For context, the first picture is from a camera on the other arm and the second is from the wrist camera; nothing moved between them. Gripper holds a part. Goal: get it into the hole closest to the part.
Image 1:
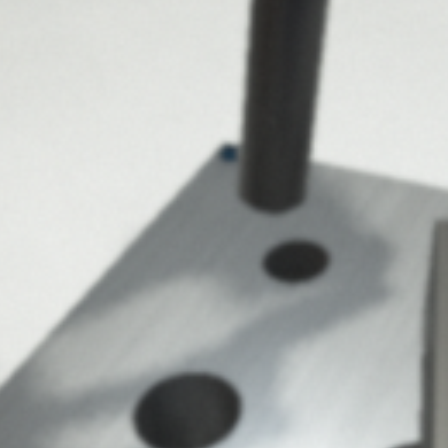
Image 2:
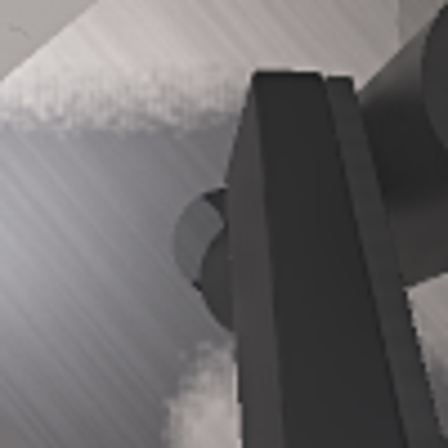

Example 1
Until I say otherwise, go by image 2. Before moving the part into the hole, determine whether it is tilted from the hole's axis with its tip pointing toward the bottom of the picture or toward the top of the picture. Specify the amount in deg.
11° down
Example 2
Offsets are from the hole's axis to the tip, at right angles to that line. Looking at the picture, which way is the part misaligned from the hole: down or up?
Down
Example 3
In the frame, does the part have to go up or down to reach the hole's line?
It has to go up in the frame.
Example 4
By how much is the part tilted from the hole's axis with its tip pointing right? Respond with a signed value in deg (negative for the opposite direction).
+1
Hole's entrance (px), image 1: [296, 261]
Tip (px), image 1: [271, 200]
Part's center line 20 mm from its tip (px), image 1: [278, 118]
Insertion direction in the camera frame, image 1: [0.07, 0.76, 0.65]
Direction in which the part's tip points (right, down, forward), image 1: [-0.10, 0.82, 0.57]
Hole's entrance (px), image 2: [228, 243]
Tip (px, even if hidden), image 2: [258, 282]
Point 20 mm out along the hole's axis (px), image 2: [260, 248]
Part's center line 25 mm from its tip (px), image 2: [305, 250]
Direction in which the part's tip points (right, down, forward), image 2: [0.03, 0.25, 0.97]
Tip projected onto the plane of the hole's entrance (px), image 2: [228, 274]
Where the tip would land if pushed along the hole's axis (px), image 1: [278, 267]
